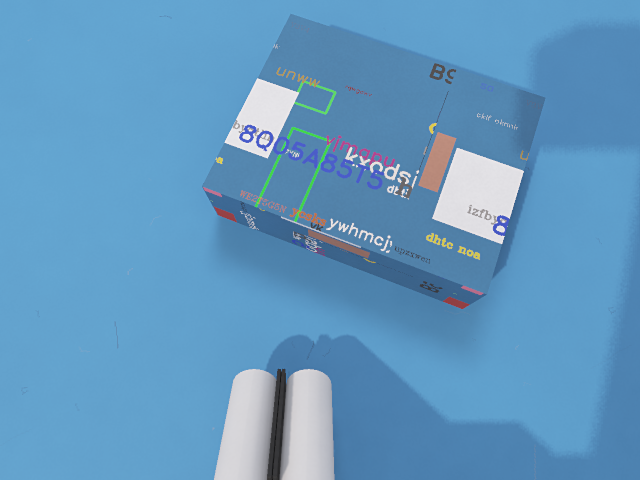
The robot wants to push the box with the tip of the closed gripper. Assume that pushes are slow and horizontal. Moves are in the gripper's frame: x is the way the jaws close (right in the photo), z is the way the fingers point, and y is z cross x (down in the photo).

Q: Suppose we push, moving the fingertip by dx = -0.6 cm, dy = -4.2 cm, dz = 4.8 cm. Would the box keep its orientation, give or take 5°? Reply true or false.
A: false

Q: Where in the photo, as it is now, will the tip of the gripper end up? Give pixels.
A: [268, 183]

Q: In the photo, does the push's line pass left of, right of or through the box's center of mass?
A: Left of it
